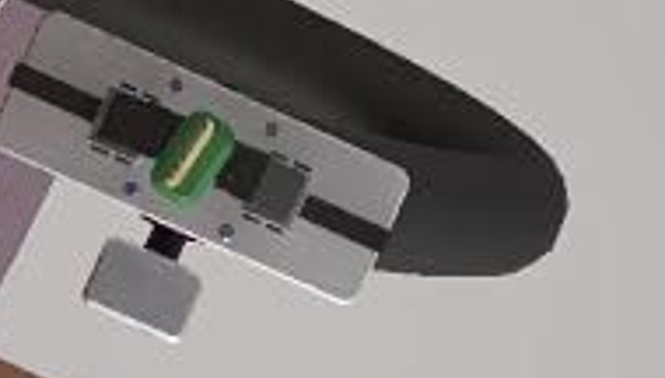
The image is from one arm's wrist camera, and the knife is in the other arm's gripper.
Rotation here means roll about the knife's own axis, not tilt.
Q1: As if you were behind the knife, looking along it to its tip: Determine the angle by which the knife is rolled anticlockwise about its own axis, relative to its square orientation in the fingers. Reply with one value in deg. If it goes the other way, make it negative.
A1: 10
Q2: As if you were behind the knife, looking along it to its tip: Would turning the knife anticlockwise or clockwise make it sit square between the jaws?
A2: Clockwise
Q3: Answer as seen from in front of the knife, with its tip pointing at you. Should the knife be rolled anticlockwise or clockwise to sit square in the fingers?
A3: Anticlockwise
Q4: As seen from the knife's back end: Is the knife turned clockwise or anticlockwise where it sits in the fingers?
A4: Anticlockwise
